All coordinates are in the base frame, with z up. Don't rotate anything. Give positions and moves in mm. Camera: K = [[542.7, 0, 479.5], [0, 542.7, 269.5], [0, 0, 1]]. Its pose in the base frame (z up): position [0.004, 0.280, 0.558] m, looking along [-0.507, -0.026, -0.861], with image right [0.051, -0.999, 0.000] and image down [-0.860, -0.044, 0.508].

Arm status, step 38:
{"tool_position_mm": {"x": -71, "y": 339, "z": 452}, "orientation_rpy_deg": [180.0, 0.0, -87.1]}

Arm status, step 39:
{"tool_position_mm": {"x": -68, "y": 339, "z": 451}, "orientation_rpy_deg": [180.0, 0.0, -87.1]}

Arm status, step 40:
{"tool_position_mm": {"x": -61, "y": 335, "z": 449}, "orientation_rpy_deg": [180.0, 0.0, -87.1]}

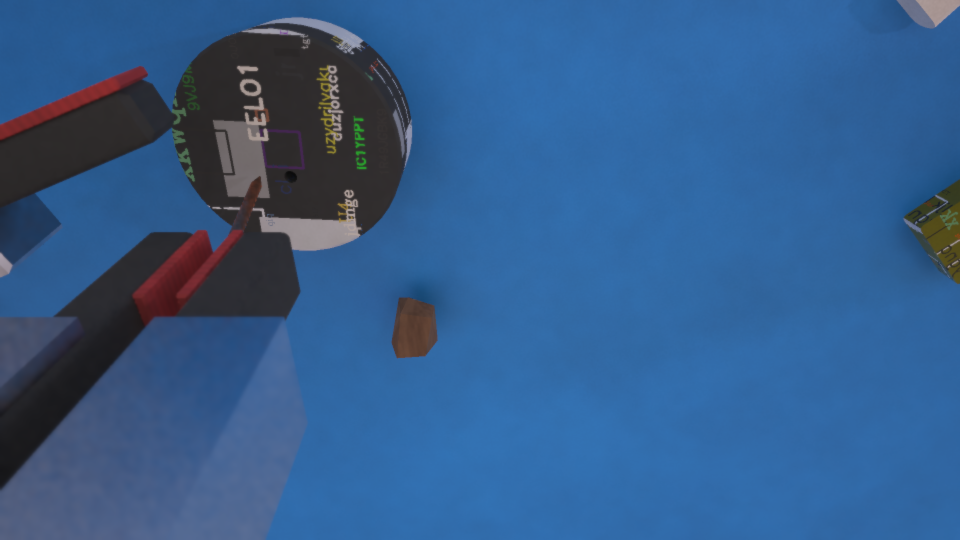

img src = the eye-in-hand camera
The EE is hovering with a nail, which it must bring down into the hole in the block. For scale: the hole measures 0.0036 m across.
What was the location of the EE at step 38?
{"x": -71, "y": 339, "z": 452}

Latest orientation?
[180.0, 0.0, -87.1]

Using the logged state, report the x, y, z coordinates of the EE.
{"x": -61, "y": 335, "z": 449}
